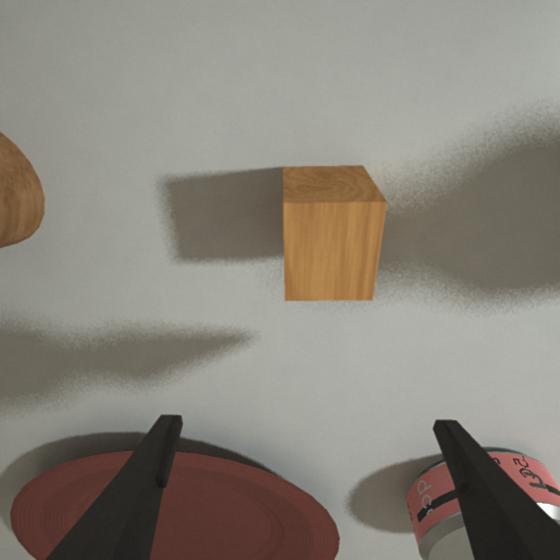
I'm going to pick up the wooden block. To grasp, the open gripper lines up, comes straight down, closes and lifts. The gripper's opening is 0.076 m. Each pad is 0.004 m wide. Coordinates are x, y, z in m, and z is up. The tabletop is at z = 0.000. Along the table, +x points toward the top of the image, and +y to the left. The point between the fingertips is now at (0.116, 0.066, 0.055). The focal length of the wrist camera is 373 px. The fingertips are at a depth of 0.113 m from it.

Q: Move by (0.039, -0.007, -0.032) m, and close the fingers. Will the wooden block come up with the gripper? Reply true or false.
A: true

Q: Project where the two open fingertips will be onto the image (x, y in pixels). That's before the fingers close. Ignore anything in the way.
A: (210, 255) and (447, 260)

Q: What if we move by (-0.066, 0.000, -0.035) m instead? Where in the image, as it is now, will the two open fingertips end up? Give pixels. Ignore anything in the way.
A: (219, 445) and (378, 448)

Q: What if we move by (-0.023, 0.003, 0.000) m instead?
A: (182, 463) and (408, 467)

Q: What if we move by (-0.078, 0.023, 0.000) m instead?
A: (153, 540) and (337, 543)

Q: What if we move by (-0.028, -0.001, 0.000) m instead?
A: (196, 472) and (417, 475)

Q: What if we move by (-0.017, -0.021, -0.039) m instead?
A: (259, 366) and (442, 369)

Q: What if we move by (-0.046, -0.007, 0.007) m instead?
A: (215, 519) and (430, 523)

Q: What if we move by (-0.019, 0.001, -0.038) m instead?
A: (208, 370) and (390, 374)
